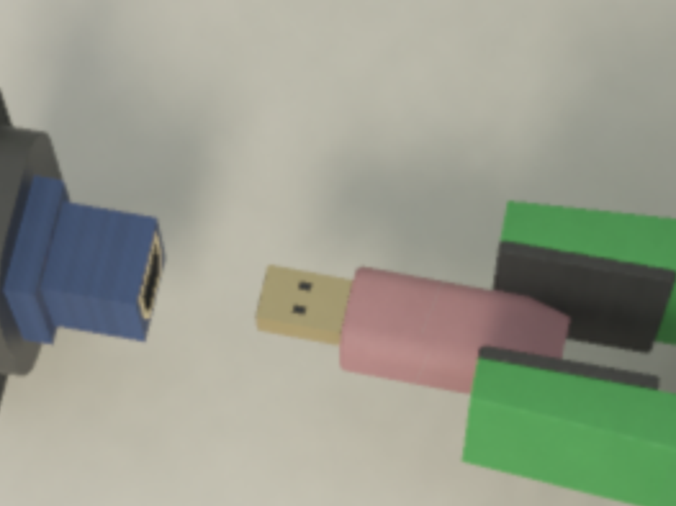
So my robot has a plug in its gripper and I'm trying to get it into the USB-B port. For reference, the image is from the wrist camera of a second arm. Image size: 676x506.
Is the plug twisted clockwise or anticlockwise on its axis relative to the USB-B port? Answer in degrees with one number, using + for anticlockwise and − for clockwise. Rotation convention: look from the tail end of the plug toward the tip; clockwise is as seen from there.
0
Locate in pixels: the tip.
x=262, y=301
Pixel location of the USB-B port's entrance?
x=151, y=280
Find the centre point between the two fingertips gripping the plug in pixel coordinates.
x=483, y=334
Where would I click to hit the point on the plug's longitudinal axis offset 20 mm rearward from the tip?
x=406, y=328
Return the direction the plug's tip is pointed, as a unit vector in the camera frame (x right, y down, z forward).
[-0.98, -0.19, 0.06]
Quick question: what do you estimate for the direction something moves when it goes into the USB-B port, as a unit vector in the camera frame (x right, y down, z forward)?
[-0.98, -0.18, 0.05]
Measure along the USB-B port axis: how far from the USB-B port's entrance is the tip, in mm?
15.5 mm
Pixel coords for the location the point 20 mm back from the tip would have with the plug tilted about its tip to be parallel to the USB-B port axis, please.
x=406, y=327
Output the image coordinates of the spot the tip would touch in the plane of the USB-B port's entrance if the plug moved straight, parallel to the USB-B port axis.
x=151, y=282
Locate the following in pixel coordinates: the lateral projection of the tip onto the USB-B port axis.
x=262, y=300
